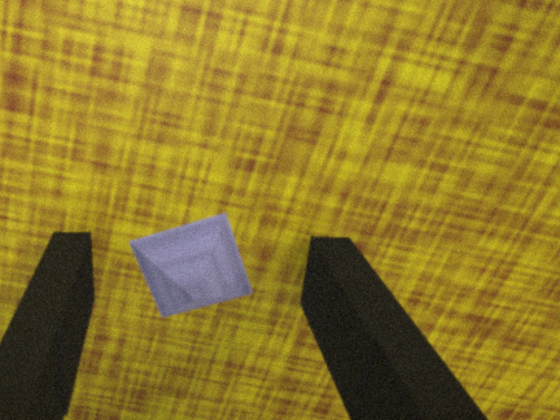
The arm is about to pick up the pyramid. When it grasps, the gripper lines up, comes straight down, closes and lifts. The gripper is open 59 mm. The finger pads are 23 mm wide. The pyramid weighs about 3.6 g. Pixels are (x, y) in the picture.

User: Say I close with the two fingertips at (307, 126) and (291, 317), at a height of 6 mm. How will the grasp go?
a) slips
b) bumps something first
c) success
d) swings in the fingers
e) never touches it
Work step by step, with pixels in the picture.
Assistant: Way in: clear.
Between the pads: nothing. They close 5 mm short of it.
Answer: e
